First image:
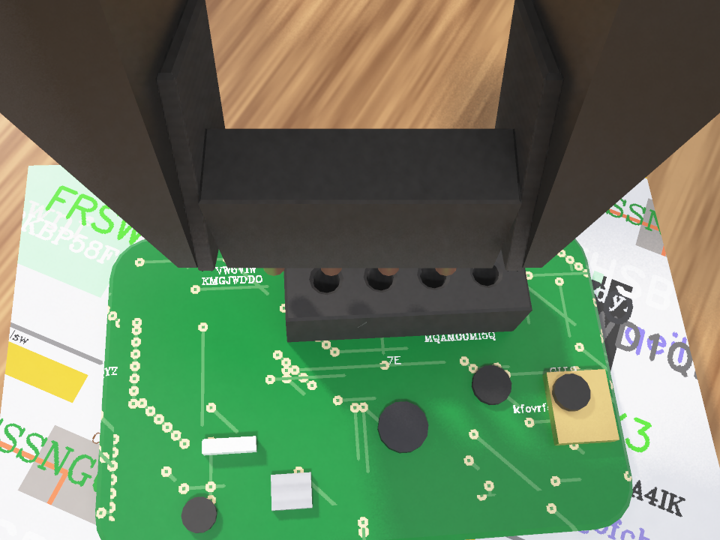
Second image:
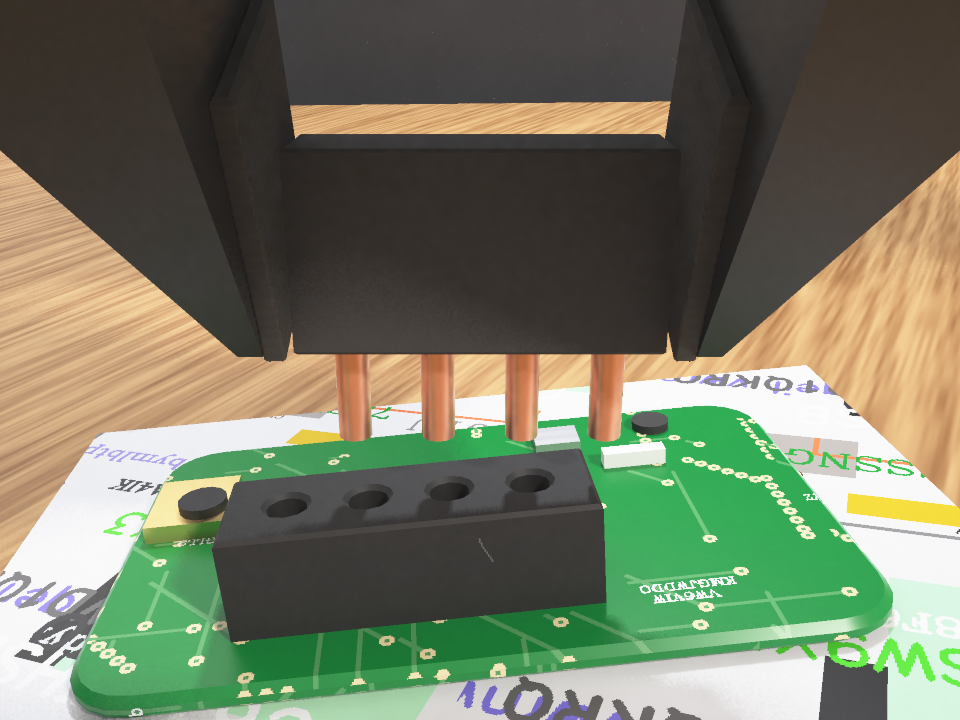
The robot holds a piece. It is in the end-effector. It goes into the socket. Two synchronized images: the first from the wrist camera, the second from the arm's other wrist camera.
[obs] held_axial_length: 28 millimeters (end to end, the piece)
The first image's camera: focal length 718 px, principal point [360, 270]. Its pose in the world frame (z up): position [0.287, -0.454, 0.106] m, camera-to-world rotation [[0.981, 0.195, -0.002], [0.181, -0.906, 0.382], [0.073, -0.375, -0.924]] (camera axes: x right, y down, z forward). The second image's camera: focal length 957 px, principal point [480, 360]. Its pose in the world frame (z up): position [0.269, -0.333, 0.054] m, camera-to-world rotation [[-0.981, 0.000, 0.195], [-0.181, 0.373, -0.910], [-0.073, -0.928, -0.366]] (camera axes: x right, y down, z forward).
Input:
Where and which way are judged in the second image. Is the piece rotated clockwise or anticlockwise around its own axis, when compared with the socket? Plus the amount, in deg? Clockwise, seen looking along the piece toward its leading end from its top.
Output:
4.2° clockwise

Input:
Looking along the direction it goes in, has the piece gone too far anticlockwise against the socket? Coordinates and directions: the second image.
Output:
No

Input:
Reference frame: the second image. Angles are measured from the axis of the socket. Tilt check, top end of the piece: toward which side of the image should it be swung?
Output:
Left
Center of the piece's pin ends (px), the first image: [360, 265]
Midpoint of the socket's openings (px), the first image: [407, 275]
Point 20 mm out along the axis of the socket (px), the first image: [429, 215]
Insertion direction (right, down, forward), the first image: [-0.07, 0.38, 0.92]
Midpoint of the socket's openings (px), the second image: [408, 492]
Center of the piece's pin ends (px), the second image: [479, 434]
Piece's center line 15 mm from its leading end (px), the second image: [479, 285]
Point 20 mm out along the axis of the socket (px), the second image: [386, 298]
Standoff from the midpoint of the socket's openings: 5.4 mm
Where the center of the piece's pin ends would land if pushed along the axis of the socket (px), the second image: [483, 483]
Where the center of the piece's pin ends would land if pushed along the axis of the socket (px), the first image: [357, 279]

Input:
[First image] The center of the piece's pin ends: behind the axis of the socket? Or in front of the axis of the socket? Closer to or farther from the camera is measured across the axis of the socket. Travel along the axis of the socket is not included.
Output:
In front

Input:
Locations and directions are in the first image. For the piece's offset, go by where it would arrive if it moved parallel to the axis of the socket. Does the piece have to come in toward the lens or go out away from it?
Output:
out

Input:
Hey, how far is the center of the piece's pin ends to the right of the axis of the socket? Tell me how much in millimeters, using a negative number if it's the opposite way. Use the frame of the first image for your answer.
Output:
-7.0

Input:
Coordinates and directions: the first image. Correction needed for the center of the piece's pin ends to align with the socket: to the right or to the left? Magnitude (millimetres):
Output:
7.0 mm right
